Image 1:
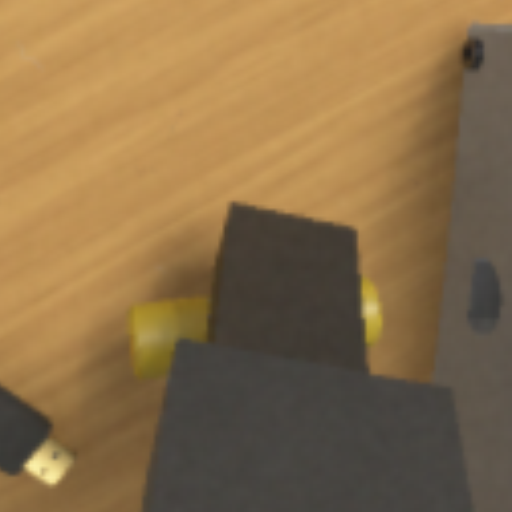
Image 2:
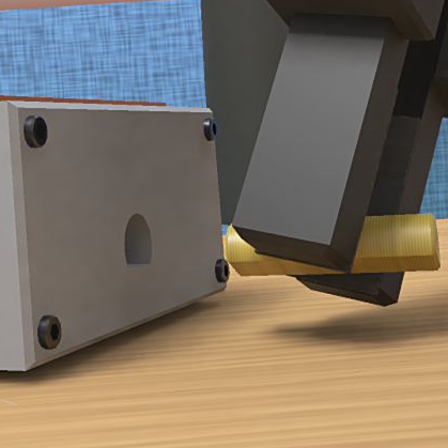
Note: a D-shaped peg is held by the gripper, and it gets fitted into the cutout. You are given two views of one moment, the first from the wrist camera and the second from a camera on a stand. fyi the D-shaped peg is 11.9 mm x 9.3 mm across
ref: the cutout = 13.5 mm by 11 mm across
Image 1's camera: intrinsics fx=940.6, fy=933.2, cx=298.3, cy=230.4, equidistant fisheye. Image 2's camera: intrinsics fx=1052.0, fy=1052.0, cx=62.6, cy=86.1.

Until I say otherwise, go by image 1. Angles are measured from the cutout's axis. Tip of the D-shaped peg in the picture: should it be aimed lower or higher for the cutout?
lower
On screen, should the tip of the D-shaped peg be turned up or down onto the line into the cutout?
down
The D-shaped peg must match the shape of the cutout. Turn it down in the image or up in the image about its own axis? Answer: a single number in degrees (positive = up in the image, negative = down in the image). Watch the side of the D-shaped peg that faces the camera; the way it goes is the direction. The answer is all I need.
23
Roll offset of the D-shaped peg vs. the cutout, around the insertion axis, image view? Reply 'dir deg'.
cw 23
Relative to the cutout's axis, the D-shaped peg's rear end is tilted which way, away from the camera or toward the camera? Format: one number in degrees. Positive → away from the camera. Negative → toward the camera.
2
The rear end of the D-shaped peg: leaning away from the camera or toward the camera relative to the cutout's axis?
Away
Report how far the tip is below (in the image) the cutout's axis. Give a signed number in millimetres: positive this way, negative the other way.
1.6
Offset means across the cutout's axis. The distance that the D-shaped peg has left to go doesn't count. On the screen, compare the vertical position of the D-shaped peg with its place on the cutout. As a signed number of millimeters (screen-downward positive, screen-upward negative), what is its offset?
+1.6 mm
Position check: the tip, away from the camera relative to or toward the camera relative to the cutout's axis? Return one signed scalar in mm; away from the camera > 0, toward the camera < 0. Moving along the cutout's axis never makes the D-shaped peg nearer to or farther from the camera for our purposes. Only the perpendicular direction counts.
2.7
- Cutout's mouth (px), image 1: [481, 297]
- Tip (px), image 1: [369, 310]
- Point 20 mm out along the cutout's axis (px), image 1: [371, 300]
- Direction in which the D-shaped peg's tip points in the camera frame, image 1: [0.96, -0.11, 0.27]
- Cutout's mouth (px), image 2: [138, 246]
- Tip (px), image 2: [232, 253]
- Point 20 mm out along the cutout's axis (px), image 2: [230, 243]
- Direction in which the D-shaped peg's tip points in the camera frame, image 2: [-0.92, 0.10, 0.37]
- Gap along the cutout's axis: 19.3 mm
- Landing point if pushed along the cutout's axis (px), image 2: [143, 255]
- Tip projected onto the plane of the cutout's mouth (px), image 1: [474, 307]
